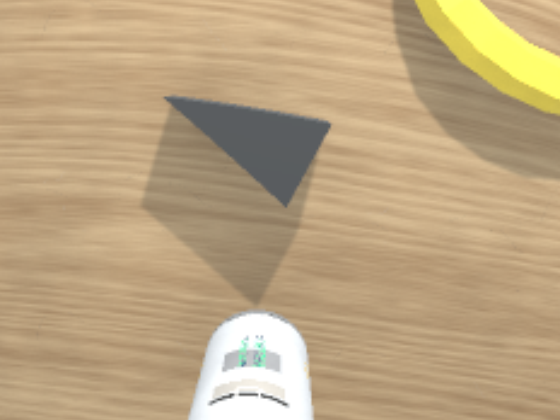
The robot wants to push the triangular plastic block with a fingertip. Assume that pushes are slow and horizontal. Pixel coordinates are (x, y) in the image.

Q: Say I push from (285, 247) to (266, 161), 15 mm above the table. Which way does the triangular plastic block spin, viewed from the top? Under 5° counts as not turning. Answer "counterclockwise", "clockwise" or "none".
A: counterclockwise
